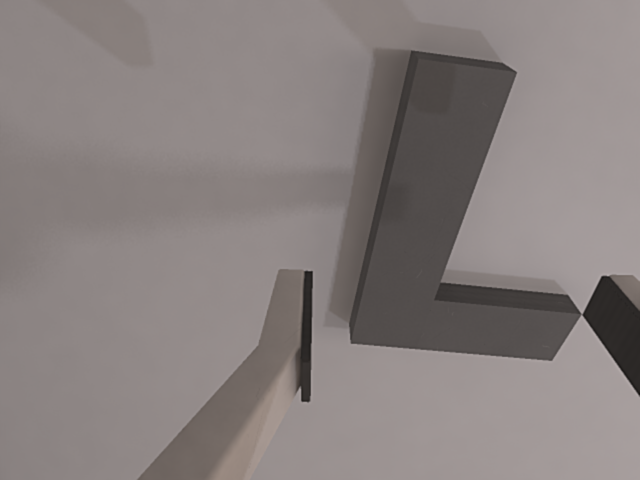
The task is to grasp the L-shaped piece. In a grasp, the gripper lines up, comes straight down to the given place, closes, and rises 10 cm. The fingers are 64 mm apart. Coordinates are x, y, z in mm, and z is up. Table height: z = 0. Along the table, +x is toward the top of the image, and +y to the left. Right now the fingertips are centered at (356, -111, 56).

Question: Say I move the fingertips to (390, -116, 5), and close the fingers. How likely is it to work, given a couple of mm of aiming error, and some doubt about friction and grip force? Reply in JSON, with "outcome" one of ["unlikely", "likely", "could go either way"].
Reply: {"outcome": "likely"}

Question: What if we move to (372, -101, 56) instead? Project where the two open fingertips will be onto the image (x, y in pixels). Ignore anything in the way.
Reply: (263, 232) and (569, 237)

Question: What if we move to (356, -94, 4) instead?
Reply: (260, 184) and (454, 188)

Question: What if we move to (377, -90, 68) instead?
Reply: (191, 246) and (547, 252)

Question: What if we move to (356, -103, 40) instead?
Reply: (282, 249) and (527, 253)

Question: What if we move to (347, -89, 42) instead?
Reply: (229, 279) and (468, 283)

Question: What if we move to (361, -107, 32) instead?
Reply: (297, 218) and (534, 223)

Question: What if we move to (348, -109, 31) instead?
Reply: (305, 254) and (527, 258)

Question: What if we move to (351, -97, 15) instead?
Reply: (269, 215) and (472, 219)
